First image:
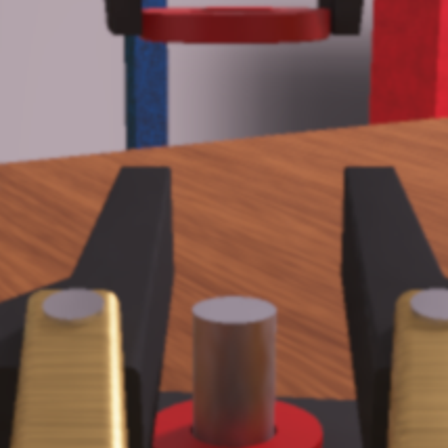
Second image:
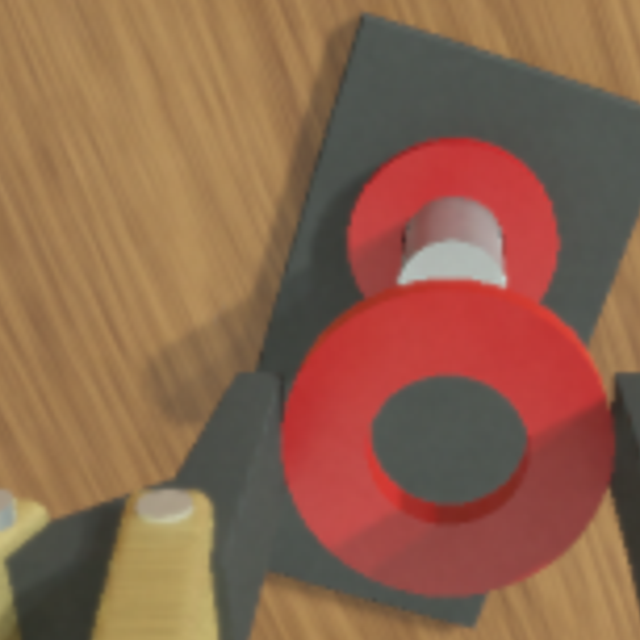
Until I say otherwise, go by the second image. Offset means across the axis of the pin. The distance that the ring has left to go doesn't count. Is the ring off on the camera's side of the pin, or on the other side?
the camera's side

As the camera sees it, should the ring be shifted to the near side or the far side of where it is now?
the far side

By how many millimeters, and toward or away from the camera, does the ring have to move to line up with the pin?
1.5 mm away from the camera.

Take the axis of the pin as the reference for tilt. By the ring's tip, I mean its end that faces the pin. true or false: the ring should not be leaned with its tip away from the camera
true
